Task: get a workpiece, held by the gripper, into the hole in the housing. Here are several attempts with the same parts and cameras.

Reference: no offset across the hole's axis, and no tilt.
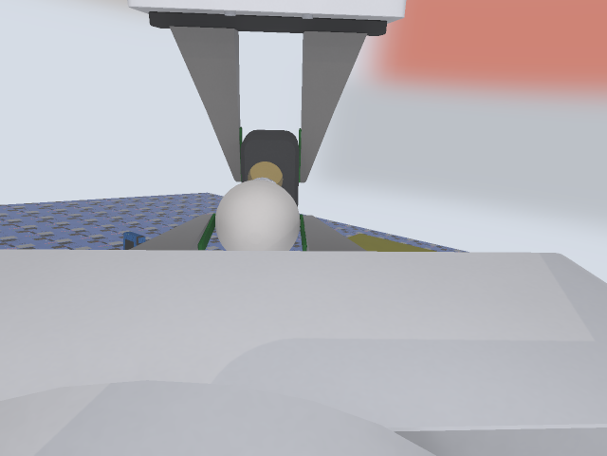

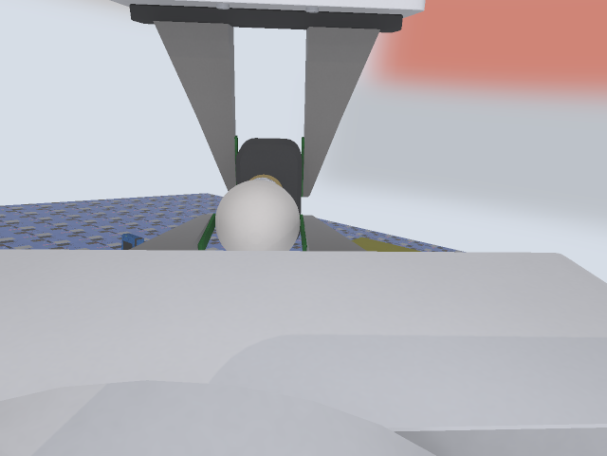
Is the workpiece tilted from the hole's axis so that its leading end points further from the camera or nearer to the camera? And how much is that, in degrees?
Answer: 0 degrees
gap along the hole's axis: 3.1 mm
